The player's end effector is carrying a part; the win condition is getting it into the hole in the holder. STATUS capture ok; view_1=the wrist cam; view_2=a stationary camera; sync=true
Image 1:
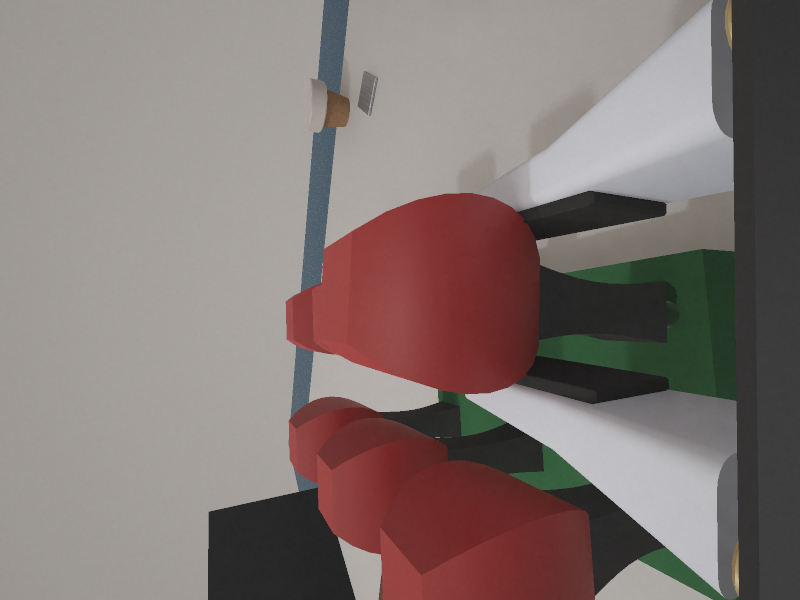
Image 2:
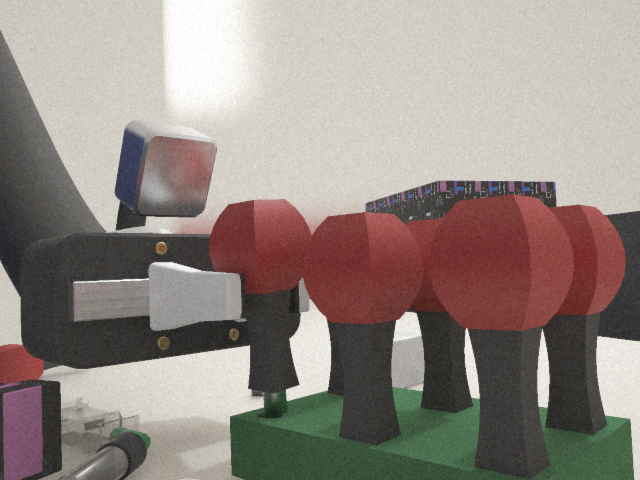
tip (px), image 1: (657, 314)
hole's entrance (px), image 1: (652, 297)
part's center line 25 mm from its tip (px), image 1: (582, 309)
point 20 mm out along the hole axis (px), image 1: (594, 298)
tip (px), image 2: (276, 411)
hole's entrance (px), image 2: (269, 415)
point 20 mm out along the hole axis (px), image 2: (267, 359)
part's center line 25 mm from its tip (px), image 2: (269, 343)
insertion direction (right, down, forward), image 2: [0.04, 1.00, -0.05]
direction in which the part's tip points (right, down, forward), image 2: [0.09, 1.00, 0.00]
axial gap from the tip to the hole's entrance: 0.4 mm
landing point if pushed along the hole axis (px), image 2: (276, 412)
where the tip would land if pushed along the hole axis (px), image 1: (659, 314)

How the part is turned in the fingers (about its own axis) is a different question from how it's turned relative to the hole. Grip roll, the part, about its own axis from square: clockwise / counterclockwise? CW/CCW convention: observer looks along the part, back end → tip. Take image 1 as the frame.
counterclockwise

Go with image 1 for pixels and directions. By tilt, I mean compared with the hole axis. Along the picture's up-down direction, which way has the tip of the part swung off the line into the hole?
Downward

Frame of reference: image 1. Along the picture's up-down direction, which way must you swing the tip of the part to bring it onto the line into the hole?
Upward

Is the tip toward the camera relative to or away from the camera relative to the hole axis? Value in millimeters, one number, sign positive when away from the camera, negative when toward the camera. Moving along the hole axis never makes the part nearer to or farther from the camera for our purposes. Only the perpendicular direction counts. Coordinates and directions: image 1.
-1.2

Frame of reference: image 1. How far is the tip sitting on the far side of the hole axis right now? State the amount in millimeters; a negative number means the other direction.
-1.2

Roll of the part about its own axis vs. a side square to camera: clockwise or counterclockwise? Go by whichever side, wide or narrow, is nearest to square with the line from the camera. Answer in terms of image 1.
counterclockwise

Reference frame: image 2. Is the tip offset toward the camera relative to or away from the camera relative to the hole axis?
away
